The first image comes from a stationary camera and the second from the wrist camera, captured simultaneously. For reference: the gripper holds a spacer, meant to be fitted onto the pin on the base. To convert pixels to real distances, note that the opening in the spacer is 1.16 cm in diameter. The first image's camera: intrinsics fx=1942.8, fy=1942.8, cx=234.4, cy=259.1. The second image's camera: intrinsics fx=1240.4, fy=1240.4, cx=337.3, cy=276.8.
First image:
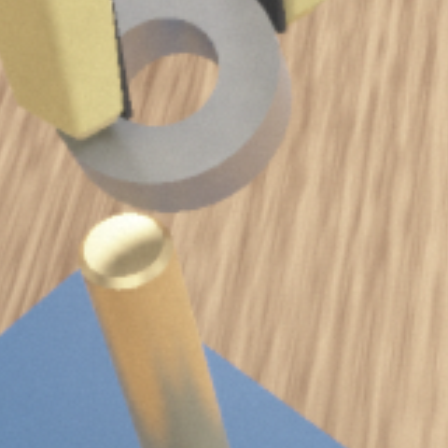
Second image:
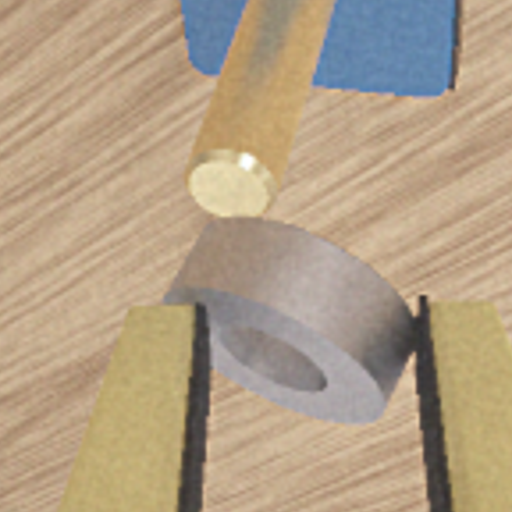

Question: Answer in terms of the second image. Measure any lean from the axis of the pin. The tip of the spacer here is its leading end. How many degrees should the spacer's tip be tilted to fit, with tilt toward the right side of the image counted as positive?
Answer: -11.4°

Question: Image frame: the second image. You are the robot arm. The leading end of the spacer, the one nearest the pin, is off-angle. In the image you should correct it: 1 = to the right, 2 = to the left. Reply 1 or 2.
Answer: 2

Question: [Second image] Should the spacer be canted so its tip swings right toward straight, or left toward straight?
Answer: Left

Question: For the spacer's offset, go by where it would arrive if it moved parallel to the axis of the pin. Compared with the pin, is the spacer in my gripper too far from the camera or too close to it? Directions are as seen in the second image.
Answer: It's too close to the camera.

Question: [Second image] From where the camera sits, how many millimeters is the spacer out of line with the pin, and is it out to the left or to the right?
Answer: 10.5 mm, to the right

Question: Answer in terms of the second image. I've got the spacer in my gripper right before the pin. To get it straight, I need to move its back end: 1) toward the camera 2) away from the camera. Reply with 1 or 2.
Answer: 1

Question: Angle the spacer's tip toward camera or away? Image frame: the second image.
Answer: away
